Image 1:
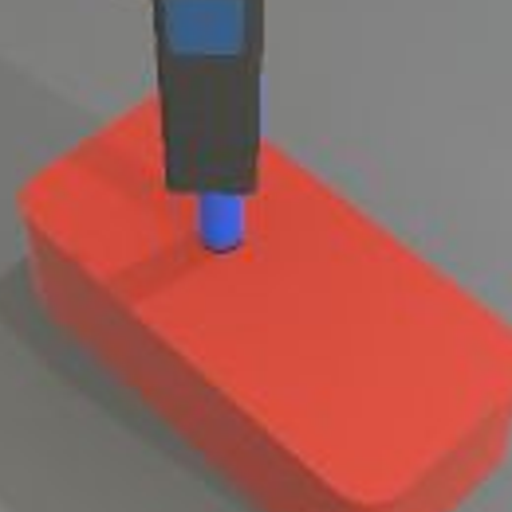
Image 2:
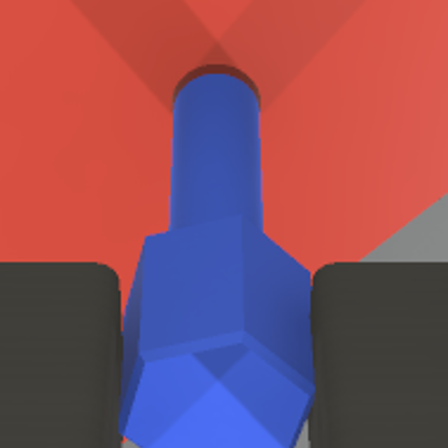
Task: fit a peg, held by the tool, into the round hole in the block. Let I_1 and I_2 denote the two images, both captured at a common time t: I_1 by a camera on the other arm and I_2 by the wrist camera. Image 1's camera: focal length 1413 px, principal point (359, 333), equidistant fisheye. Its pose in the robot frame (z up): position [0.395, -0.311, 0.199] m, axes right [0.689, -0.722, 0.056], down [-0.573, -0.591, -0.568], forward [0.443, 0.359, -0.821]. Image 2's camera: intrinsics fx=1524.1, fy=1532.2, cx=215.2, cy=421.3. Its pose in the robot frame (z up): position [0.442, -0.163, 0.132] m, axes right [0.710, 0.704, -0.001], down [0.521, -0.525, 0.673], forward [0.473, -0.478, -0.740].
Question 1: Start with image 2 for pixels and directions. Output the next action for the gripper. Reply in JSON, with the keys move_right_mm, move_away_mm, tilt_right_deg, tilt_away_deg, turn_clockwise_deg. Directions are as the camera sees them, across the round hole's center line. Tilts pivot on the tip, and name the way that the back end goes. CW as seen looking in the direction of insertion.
{"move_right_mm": 0.0, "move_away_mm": -0.1, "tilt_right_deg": 0, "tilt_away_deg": 0, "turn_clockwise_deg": 0}
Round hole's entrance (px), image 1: (221, 235)
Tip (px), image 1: (221, 231)
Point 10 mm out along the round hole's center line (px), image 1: (219, 194)
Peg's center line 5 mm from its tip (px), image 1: (220, 211)
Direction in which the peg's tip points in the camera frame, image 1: [-0.06, 0.57, 0.82]
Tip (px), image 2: (216, 111)
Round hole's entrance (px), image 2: (216, 104)
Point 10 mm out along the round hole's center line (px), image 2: (216, 175)
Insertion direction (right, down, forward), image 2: [0.00, -0.67, 0.74]
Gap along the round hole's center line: 1.0 mm
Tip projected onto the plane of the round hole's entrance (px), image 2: (216, 105)
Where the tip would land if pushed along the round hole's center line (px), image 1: (221, 235)
